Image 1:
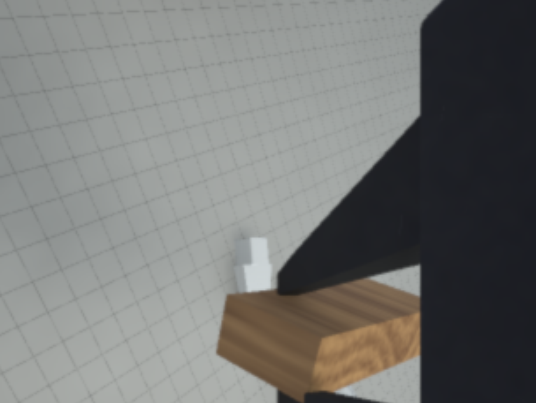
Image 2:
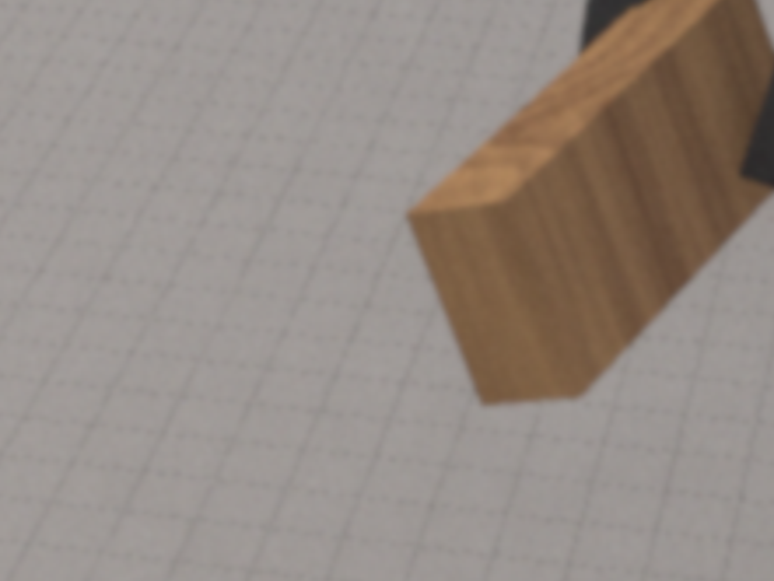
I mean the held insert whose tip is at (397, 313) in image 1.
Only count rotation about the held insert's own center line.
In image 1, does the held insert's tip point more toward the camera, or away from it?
away

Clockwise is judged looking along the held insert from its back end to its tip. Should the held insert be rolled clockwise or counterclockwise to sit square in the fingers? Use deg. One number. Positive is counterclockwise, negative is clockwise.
23

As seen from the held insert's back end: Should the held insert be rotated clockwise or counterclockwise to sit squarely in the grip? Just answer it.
counterclockwise
